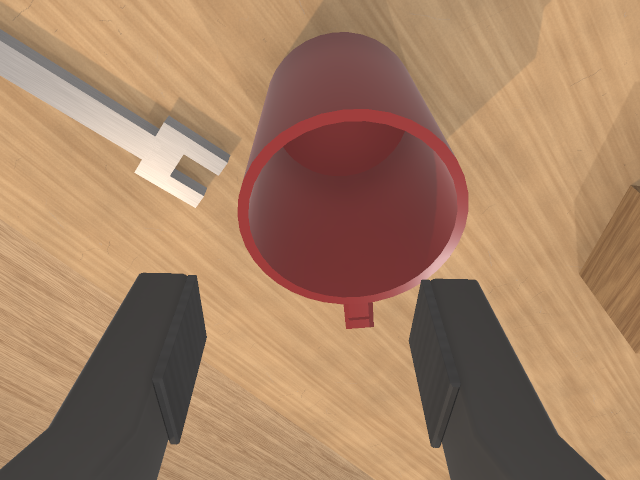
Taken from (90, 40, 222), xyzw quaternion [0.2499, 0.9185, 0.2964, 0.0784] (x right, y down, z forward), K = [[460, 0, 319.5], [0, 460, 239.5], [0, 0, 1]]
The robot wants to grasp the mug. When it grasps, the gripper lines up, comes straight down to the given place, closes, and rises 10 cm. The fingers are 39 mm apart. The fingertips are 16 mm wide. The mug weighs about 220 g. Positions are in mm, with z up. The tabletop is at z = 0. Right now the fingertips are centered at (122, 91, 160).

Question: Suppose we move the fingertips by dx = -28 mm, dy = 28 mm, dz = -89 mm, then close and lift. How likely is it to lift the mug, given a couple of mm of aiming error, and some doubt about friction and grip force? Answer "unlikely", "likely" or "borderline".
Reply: likely

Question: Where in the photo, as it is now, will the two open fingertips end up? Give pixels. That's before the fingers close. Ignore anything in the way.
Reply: (367, 150) and (476, 152)

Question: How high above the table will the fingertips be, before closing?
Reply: 71 mm

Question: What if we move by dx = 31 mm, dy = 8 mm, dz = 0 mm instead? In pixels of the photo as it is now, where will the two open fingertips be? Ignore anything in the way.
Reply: (109, 383) and (293, 386)

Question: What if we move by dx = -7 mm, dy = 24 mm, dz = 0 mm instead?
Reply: (305, 368) and (493, 371)

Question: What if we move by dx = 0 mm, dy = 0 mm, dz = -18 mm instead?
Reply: (219, 248) and (400, 252)

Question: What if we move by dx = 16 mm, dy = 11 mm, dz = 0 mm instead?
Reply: (175, 369) and (365, 372)

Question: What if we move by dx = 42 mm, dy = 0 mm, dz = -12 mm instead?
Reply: (70, 338) and (239, 341)

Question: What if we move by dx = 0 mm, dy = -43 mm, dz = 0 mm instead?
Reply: (3, 110) and (289, 117)

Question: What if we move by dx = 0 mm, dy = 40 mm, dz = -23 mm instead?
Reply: (315, 340) and (459, 342)

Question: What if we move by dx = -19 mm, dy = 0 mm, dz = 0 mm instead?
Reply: (291, 265) and (517, 269)
